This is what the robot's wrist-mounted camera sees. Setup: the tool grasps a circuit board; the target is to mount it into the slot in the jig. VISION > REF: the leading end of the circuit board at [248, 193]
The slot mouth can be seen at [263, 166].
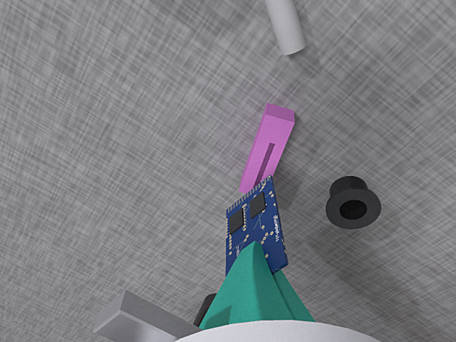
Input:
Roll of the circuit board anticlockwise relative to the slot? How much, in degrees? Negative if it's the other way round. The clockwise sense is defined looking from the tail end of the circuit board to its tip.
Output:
-29
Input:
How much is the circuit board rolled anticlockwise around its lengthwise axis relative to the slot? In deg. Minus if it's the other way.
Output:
-29
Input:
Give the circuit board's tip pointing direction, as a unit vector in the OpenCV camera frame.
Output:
[0.00, -0.56, 0.83]
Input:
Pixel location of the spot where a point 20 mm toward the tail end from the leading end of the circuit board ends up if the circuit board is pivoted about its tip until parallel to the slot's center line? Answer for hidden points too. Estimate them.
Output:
[244, 219]
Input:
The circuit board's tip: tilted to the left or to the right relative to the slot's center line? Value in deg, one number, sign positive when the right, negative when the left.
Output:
-8
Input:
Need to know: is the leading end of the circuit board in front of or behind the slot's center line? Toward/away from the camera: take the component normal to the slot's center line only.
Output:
In front
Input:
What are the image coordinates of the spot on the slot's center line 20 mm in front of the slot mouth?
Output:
[261, 187]
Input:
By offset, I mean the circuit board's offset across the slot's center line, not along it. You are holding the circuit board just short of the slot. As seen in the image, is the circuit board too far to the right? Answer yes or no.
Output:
No
